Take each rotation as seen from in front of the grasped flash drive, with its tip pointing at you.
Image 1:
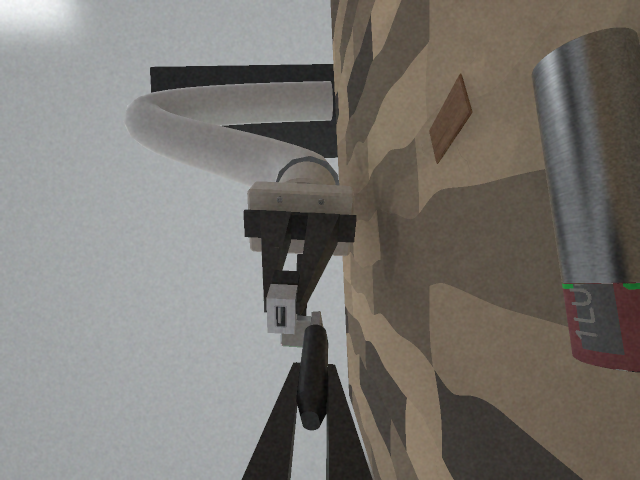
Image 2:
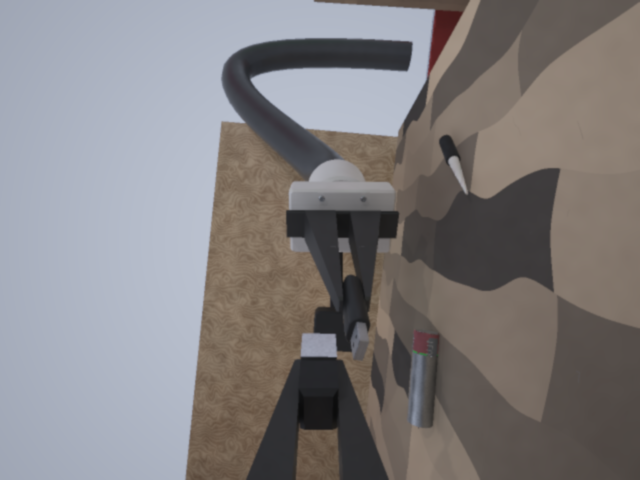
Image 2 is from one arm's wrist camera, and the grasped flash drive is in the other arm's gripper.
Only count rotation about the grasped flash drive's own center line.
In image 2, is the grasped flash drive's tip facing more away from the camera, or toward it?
Toward
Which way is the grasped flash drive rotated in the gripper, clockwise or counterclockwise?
Clockwise
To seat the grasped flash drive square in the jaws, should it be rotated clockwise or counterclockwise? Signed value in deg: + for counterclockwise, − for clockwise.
11
